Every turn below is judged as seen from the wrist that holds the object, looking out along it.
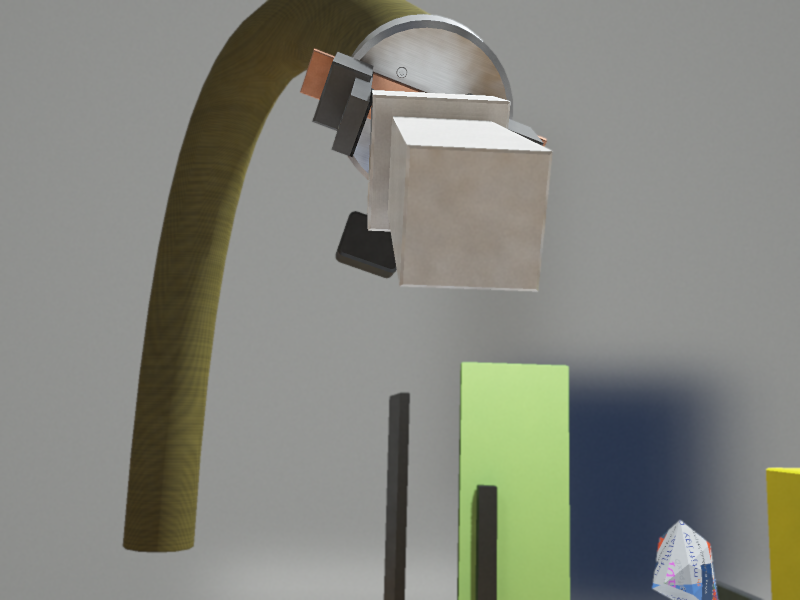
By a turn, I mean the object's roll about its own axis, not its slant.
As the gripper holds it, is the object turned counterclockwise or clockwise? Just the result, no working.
clockwise
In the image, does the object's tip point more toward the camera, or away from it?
toward
